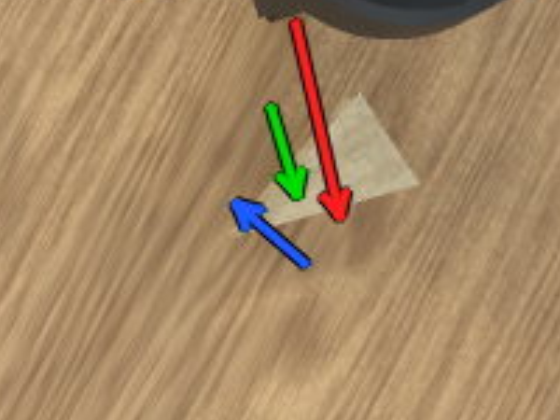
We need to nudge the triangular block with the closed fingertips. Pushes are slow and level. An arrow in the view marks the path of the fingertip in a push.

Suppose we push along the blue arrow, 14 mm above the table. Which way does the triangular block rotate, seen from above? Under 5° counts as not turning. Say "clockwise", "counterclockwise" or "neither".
clockwise
